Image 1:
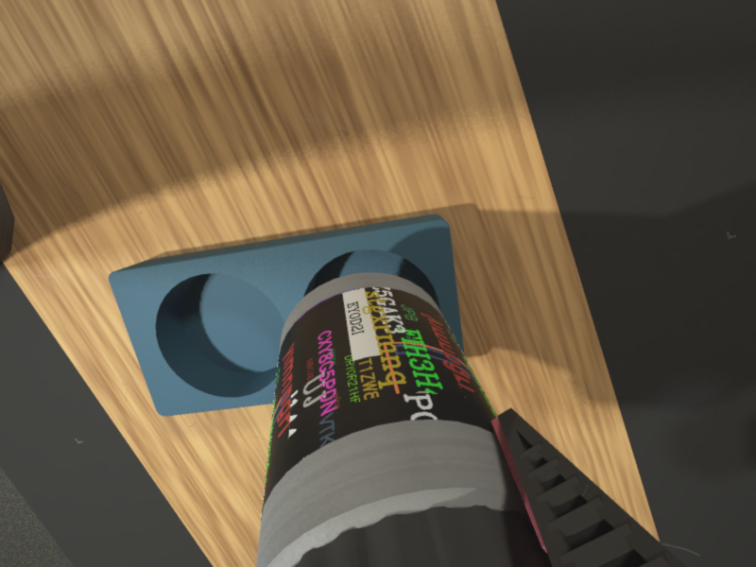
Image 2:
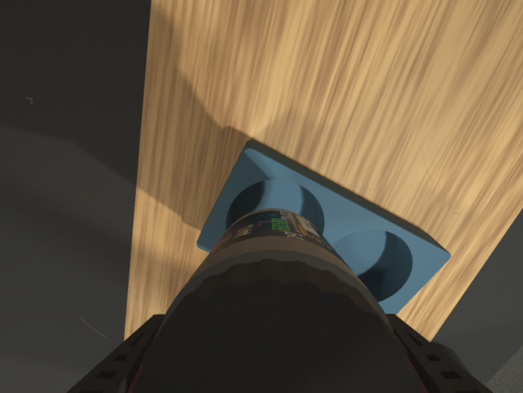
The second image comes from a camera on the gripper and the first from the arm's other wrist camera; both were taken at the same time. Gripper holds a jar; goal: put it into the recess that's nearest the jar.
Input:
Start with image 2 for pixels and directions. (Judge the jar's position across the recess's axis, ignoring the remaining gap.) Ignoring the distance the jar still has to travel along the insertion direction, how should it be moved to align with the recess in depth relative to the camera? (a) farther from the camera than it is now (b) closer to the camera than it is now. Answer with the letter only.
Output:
b
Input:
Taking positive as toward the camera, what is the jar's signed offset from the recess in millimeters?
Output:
-3 mm
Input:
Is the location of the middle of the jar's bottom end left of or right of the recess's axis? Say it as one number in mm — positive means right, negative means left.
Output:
-3
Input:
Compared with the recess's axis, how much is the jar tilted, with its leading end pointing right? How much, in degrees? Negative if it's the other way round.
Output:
0.2
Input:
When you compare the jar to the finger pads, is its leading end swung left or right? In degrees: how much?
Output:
right, 1.2°
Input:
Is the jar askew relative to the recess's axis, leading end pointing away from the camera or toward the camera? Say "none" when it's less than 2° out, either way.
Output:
away
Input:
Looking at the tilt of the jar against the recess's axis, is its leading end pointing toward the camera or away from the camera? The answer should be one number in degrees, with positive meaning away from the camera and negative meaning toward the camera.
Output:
17.4
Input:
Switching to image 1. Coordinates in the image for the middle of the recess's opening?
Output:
(370, 318)
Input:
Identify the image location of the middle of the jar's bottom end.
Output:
(364, 342)
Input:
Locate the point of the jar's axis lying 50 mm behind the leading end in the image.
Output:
(387, 456)
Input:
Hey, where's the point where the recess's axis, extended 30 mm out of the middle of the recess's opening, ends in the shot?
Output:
(365, 345)
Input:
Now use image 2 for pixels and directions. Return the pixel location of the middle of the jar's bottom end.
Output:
(272, 263)
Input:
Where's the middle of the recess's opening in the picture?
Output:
(275, 226)
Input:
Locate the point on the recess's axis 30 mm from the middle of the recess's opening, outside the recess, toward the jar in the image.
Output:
(277, 251)
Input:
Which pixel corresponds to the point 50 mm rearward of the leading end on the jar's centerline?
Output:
(273, 309)
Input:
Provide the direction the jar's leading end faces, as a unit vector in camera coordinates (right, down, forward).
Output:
[0.03, -0.09, 1.00]
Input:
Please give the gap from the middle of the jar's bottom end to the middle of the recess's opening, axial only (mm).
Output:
37 mm
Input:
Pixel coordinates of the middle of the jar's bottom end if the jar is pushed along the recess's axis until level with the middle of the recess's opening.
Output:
(270, 230)
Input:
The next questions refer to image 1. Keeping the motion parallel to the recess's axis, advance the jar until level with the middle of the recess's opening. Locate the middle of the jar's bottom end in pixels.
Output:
(370, 309)
